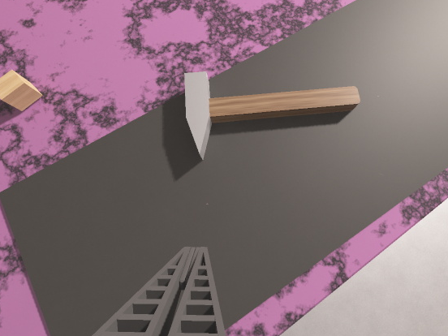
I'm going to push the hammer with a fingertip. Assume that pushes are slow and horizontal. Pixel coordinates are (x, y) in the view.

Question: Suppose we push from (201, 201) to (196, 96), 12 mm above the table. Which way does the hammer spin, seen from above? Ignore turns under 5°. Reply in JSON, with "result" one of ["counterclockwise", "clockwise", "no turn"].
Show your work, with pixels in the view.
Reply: In the view, it goes mostly up.
The center of mass is at (207, 107).
The push's line passes left of the center of mass.
Pushing up, left of the center of mass, turns it clockwise.
Answer: {"result": "clockwise"}
